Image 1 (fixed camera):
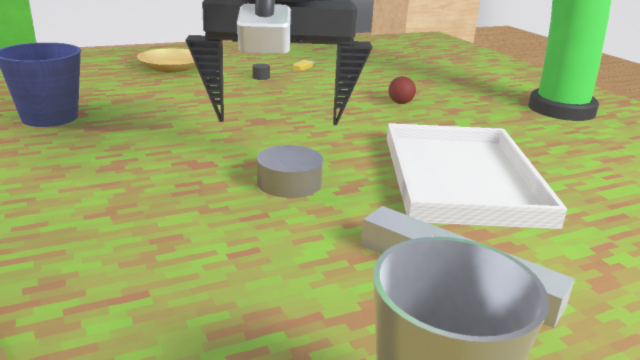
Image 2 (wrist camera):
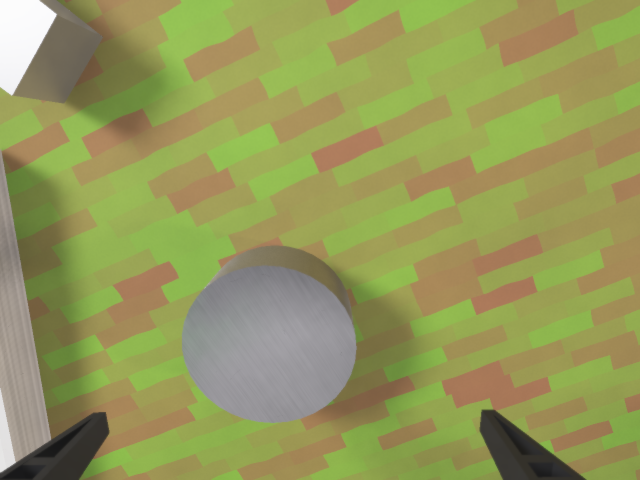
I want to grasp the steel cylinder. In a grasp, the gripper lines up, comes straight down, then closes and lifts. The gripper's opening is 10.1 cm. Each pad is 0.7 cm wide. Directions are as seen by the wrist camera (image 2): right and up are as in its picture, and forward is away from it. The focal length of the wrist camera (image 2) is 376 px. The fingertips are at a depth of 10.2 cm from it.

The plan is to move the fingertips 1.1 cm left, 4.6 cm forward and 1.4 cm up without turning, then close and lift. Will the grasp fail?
No.

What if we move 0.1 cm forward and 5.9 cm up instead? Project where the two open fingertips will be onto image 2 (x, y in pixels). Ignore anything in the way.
[109, 205] and [479, 198]

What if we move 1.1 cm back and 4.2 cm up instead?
[82, 271] and [499, 265]

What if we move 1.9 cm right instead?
[177, 424] and [551, 421]
